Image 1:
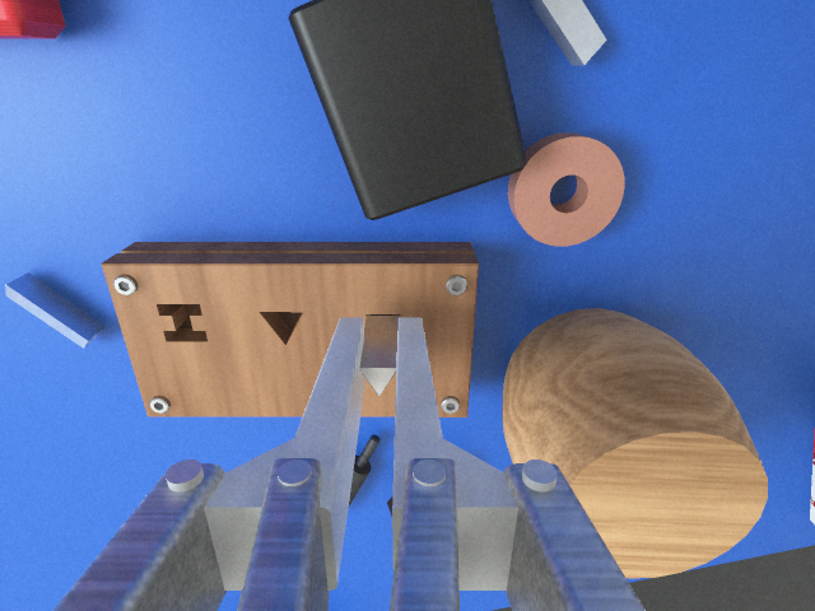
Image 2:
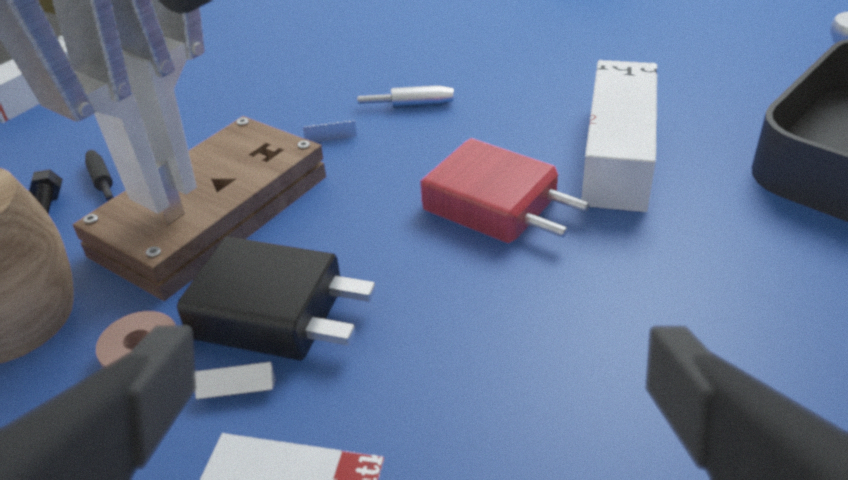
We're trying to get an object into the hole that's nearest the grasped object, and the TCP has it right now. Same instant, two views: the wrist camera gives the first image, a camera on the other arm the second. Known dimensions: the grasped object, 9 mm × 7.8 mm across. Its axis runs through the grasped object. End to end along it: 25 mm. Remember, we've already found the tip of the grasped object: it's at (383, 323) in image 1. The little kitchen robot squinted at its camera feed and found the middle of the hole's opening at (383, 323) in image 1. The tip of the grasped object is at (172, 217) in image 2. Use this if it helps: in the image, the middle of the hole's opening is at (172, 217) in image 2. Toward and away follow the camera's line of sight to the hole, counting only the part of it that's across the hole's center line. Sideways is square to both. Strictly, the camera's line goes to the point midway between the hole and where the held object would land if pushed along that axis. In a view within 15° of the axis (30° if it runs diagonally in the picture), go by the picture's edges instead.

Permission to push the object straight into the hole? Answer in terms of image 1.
Yes. It's lined up and straight, so push it straight in.
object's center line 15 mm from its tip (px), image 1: (380, 353)
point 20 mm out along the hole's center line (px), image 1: (379, 364)
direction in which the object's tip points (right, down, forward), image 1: [0.00, -0.45, 0.89]
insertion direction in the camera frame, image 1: [0.00, -0.45, 0.89]
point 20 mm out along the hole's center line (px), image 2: (158, 176)
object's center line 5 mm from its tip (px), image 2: (168, 207)
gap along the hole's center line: 0.2 mm
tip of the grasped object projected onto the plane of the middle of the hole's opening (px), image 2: (172, 217)
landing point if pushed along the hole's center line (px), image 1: (383, 323)
